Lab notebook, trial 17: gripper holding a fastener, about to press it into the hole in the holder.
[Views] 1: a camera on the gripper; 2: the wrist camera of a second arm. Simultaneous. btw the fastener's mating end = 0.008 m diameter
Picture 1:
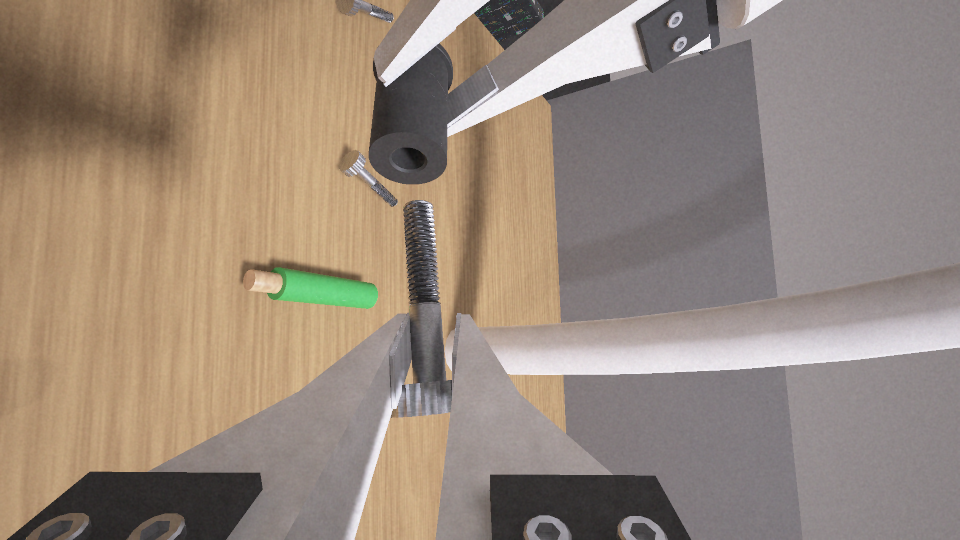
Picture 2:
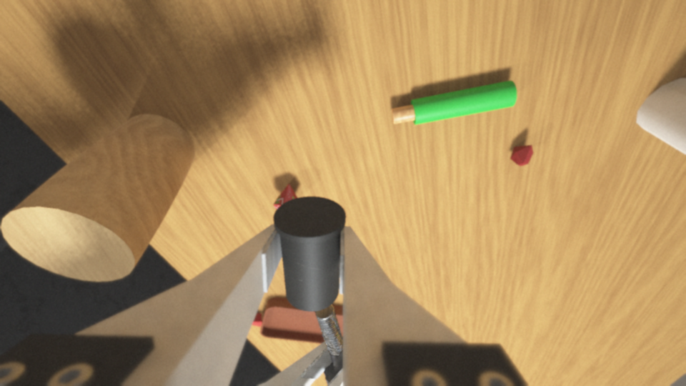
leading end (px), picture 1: (418, 206)
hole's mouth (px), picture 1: (408, 160)
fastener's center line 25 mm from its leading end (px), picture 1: (424, 300)
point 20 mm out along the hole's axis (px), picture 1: (404, 225)
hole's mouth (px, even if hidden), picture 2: (312, 289)
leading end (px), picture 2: (324, 310)
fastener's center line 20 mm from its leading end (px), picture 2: (333, 338)
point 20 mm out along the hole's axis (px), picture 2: (313, 322)
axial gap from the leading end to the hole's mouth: 11.8 mm
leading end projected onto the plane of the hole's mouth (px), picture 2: (324, 289)
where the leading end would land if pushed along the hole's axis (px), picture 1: (419, 169)
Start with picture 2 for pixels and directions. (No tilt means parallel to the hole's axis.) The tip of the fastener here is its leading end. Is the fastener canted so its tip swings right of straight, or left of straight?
Left
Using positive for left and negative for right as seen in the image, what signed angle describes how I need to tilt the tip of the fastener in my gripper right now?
-11.4°
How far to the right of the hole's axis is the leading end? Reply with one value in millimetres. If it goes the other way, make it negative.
4.5
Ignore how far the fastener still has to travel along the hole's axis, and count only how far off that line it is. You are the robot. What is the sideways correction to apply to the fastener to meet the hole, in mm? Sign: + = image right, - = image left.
-4.5 mm
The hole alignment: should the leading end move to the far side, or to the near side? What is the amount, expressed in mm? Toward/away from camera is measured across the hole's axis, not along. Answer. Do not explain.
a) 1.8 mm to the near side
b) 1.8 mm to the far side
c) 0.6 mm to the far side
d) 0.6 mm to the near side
c
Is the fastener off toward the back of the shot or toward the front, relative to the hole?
Toward the front
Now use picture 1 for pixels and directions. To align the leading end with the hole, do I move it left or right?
left
